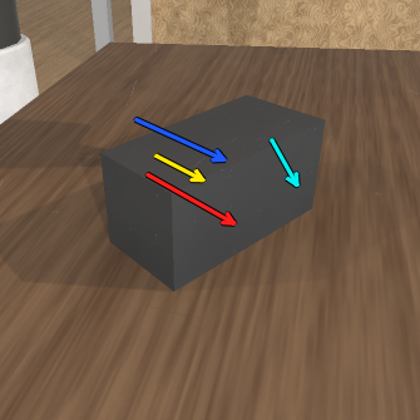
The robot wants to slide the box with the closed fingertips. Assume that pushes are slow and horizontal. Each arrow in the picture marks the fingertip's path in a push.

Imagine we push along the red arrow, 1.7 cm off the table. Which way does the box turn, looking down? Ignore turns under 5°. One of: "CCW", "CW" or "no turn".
CCW

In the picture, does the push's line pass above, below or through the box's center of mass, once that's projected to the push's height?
Below it

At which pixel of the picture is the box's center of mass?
(214, 182)

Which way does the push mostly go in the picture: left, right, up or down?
right
